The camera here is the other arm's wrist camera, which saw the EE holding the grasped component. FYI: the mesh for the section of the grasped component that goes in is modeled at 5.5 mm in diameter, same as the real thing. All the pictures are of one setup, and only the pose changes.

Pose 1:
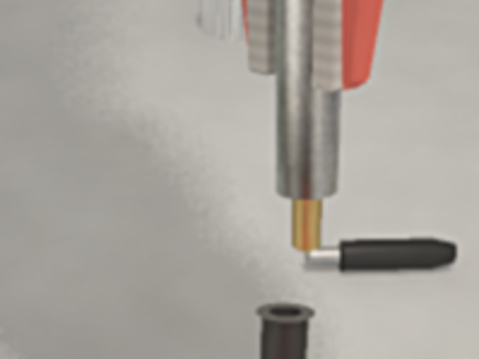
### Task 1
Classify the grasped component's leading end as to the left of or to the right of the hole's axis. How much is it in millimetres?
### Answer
Right, 3.1 mm
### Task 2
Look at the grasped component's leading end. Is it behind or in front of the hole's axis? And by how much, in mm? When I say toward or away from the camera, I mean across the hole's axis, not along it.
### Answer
Behind, 2.5 mm
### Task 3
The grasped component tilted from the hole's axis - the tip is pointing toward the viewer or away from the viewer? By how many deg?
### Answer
Away, 8°

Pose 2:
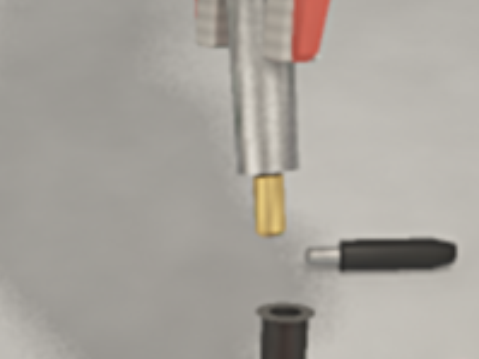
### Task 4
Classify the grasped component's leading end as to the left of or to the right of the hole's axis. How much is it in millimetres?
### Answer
Left, 3.2 mm
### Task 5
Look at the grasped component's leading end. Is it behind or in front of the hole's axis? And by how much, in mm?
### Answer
In front, 2.2 mm
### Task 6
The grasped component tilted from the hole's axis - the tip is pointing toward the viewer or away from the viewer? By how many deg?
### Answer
Toward, 7°

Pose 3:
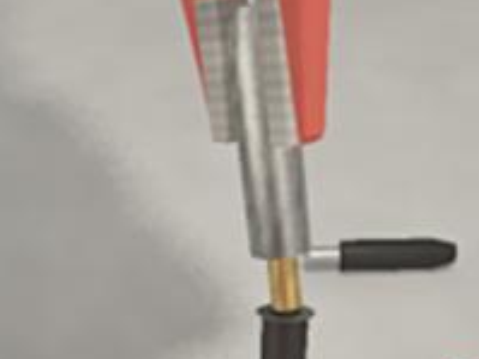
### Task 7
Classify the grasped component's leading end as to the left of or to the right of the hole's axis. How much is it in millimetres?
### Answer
Right, 0.3 mm
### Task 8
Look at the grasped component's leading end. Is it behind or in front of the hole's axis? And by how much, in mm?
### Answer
In front, 3.3 mm
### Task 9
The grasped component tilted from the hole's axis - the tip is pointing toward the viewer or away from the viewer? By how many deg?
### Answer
Away, 1°

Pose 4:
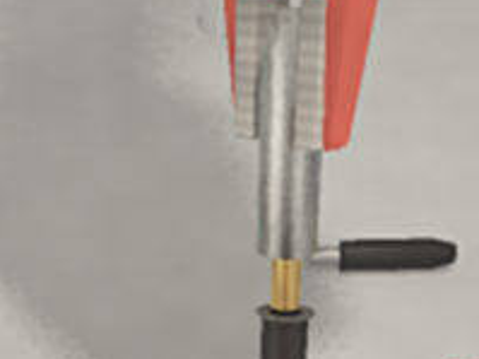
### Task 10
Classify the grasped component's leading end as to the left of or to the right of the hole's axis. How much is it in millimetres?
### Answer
Left, 0.1 mm
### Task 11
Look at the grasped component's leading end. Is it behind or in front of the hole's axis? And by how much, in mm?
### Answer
In front, 0.1 mm
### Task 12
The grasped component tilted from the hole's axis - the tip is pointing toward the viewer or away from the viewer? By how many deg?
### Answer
0°

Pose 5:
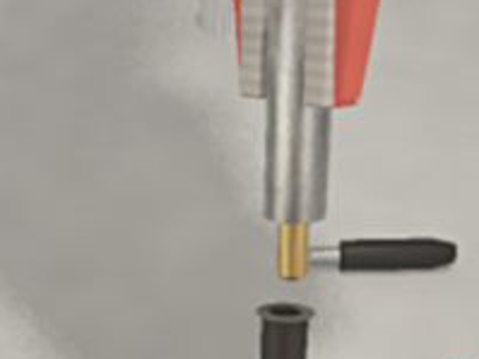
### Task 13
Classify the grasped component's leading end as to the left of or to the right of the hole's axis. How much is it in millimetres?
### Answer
Right, 0.8 mm
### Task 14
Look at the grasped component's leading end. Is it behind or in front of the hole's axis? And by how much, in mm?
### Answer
In front, 3.3 mm
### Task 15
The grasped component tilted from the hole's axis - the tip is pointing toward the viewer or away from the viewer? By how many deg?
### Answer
Away, 1°

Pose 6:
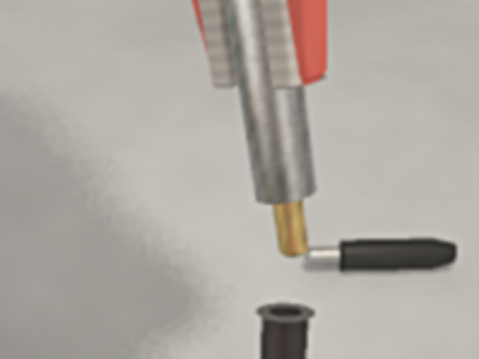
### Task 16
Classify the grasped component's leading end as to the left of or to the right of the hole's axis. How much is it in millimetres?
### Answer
Right, 1.1 mm
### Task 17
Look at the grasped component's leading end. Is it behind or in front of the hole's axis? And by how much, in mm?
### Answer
Behind, 1.3 mm
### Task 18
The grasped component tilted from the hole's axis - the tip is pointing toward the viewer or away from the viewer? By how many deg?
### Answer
Away, 4°

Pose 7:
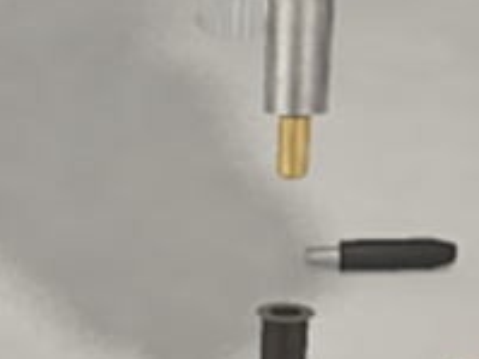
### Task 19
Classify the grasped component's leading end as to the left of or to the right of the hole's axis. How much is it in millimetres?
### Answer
0.0 mm
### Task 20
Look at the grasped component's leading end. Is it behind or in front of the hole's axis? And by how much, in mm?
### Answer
0.0 mm
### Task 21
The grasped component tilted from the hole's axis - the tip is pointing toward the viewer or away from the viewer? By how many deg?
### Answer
0°

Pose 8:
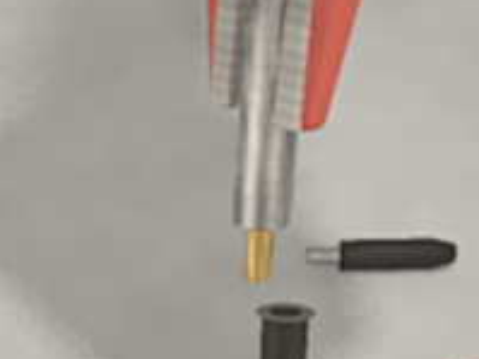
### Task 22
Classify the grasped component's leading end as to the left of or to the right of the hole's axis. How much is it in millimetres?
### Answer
Left, 5.6 mm
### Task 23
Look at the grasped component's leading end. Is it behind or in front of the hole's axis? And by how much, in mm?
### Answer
Behind, 7.1 mm
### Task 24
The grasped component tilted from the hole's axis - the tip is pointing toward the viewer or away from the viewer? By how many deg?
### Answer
Toward, 1°
